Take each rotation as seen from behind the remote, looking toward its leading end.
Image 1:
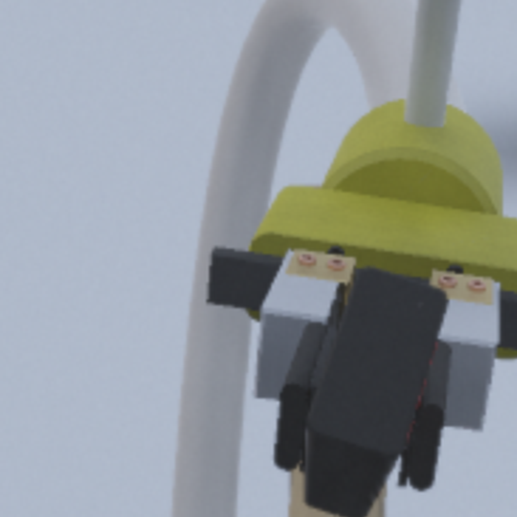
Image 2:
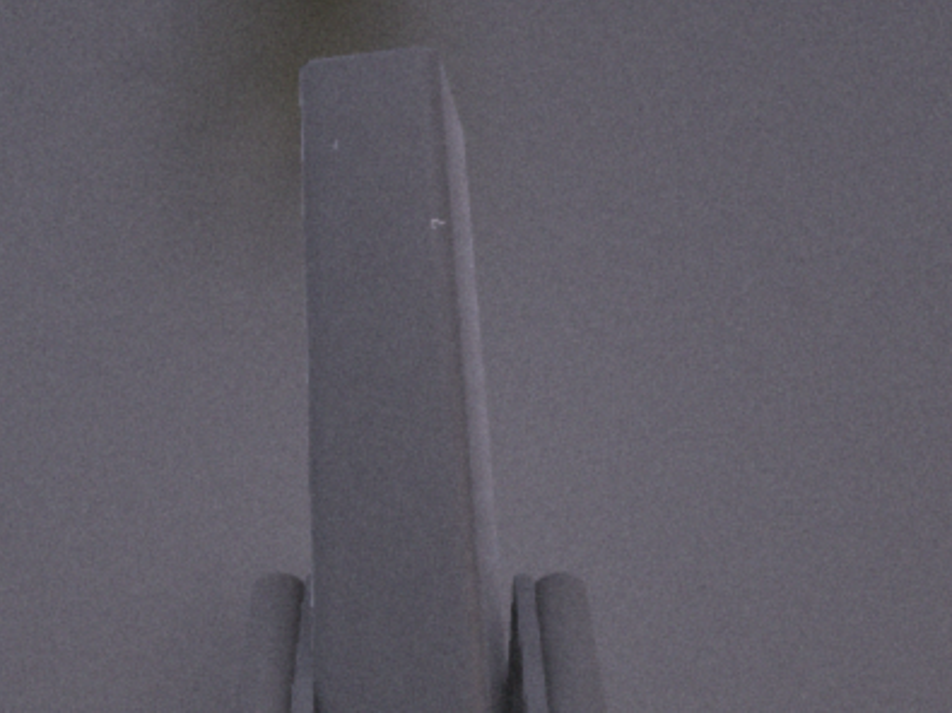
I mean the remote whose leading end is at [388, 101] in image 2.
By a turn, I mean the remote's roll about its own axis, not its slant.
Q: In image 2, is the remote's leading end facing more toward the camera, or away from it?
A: away
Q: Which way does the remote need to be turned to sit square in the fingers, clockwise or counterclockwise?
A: clockwise
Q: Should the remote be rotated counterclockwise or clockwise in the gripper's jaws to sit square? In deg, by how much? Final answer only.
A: clockwise, 8°
